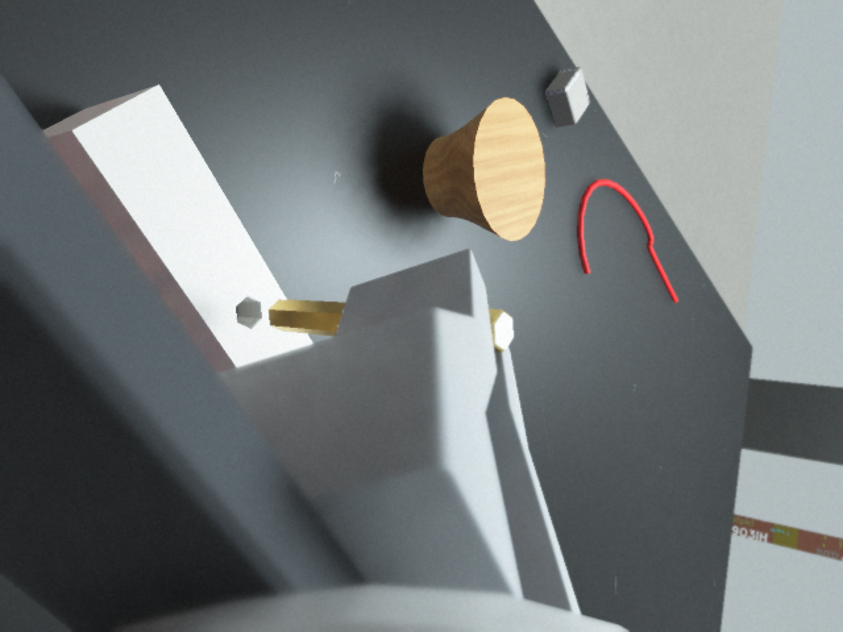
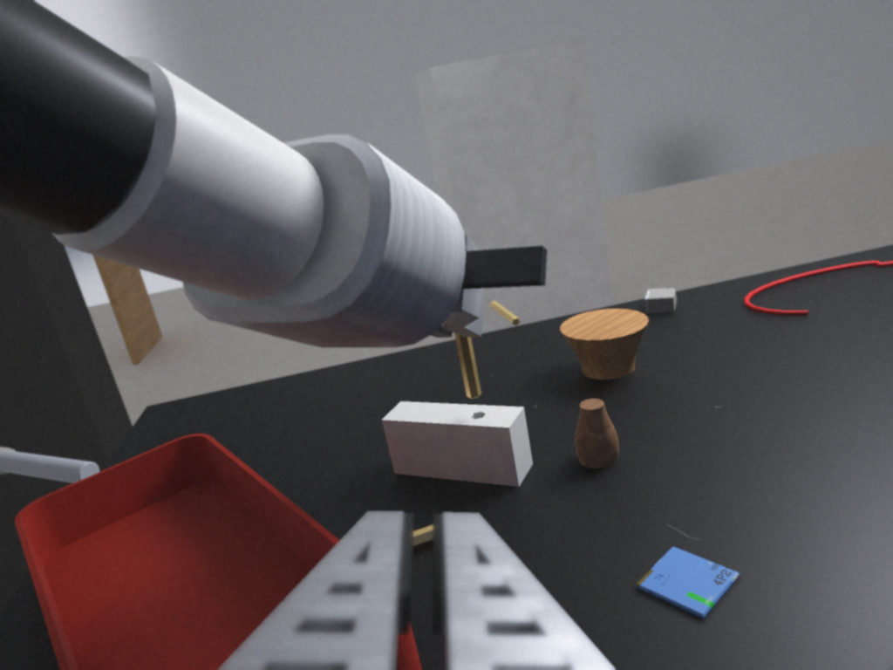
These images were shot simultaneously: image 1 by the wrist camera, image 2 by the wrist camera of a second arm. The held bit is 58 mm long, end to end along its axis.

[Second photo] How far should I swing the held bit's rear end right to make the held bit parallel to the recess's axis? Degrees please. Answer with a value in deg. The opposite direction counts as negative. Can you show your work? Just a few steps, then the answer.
Leading end at [474, 395]
20 mm back along its center line: [467, 358]
If it were straight, that would be at [467, 358]
The difference has a component of 0.2 px left
At about 2.1 px/mm, that's 0.2 / 2.1 = 0.1 mm
Its rear end leans asin(0.1 / 20) = 0° that way
=> 0
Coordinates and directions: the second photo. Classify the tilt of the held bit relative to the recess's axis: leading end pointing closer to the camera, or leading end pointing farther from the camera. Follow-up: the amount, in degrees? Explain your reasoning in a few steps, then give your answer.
Leading end at [474, 395]
20 mm back along its center line: [467, 358]
If it were straight, that would be at [467, 358]
The difference has a component of 0.1 px farther from the camera
At about 0.77 px/mm, that's 0.1 / 0.77 = 0.1 mm
Its rear end leans asin(0.1 / 20) = 0° that way
=> 0°
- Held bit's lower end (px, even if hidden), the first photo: [279, 315]
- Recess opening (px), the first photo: [249, 312]
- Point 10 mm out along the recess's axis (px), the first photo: [276, 314]
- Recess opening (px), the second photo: [477, 415]
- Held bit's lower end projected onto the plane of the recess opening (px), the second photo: [477, 415]
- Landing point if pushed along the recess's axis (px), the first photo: [249, 312]
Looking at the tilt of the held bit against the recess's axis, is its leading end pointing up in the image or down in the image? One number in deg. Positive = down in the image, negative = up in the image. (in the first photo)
0
